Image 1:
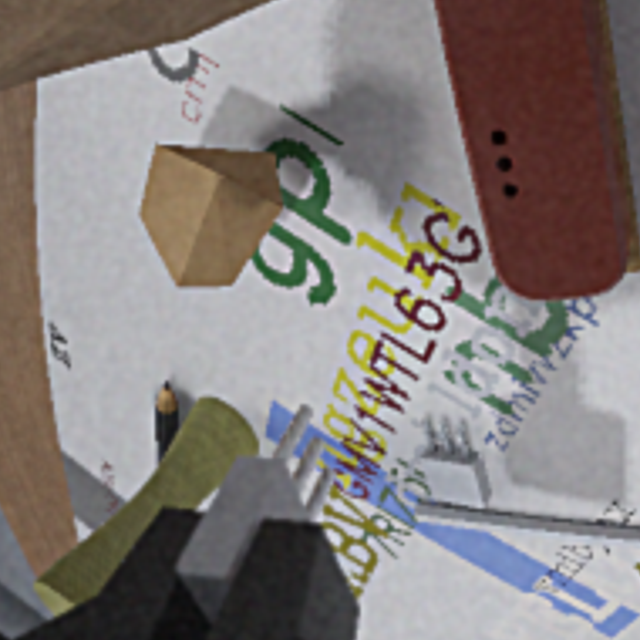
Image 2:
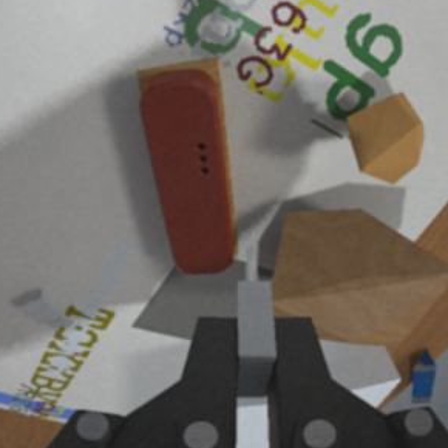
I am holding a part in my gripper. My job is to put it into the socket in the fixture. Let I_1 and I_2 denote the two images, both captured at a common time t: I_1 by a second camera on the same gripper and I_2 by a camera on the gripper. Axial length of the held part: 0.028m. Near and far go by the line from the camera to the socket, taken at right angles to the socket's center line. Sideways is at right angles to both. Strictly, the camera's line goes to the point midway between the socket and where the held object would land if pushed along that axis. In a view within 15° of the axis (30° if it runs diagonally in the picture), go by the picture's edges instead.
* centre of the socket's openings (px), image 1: (504, 165)
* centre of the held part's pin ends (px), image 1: (317, 442)
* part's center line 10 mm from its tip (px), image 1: (289, 500)
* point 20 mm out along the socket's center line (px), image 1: (479, 213)
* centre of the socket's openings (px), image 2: (202, 159)
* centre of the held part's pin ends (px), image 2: (249, 266)
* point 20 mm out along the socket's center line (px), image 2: (199, 193)
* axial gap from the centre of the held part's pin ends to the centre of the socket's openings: 60.8 mm
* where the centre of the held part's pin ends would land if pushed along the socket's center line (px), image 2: (242, 132)
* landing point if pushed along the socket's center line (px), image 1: (440, 221)
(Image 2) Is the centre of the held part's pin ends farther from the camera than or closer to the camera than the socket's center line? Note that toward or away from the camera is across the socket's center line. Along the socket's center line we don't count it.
closer
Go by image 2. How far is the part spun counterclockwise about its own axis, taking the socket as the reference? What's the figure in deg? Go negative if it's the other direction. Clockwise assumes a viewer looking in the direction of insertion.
-5.8
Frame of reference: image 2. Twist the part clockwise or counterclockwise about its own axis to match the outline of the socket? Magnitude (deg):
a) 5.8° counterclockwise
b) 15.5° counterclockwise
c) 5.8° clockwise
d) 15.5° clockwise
a
